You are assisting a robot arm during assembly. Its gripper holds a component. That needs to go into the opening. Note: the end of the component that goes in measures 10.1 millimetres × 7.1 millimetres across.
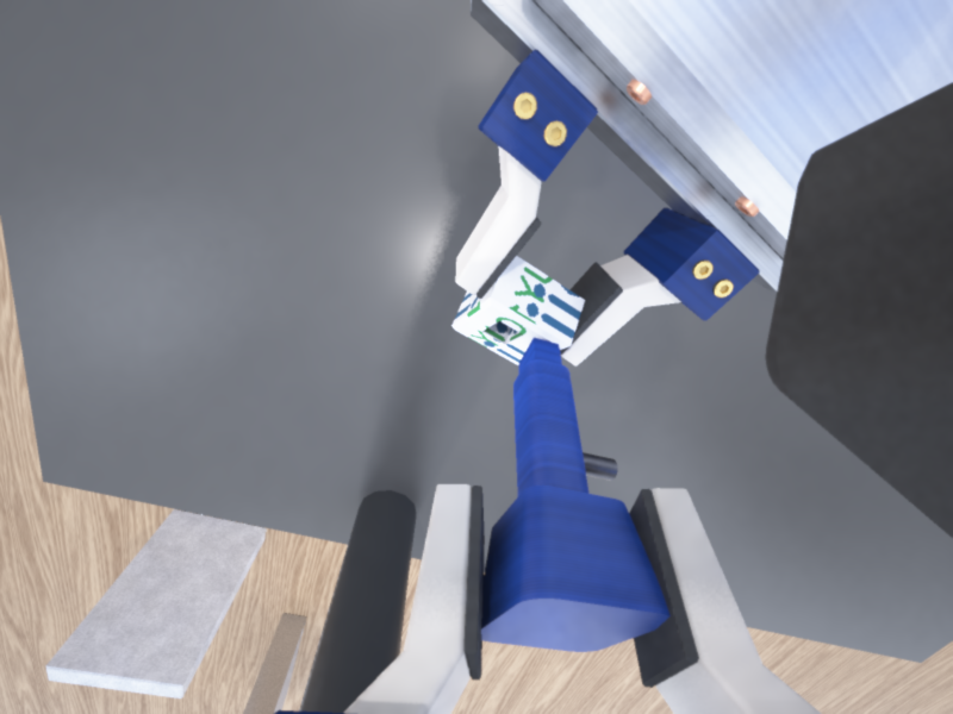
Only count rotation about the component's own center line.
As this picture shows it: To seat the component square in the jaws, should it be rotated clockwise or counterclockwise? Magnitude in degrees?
Counterclockwise, 20°
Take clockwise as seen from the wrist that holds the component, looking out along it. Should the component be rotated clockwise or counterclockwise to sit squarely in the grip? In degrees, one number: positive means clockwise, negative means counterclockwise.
-20
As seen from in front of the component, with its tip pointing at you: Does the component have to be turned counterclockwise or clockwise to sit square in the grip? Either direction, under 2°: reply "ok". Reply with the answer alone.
Clockwise
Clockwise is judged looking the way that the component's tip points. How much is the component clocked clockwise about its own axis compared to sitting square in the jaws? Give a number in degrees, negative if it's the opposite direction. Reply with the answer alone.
20
